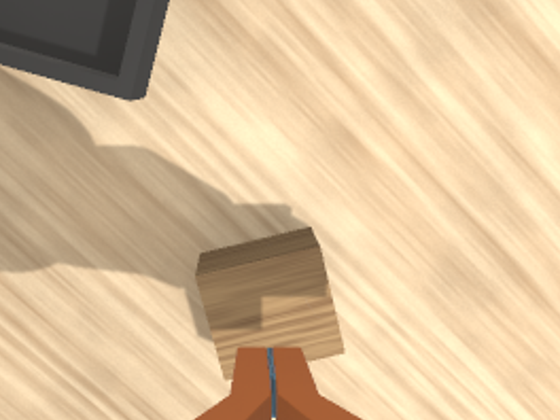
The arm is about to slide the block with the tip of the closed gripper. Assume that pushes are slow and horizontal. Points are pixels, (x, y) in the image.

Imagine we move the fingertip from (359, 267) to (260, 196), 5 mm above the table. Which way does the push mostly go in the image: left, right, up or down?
left

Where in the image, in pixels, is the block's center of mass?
(269, 300)

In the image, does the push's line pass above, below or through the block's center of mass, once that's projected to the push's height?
Above it

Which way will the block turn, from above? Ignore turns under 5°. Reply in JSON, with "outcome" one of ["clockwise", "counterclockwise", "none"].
{"outcome": "counterclockwise"}
